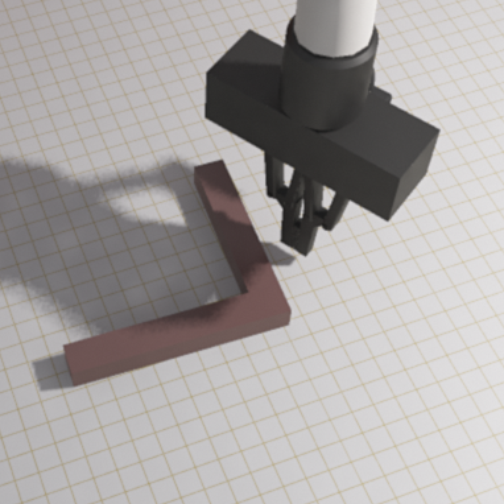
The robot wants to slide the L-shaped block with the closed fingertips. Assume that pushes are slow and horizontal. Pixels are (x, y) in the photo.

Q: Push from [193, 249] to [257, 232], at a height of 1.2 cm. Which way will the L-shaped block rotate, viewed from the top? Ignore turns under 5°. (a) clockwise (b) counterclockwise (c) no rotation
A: a
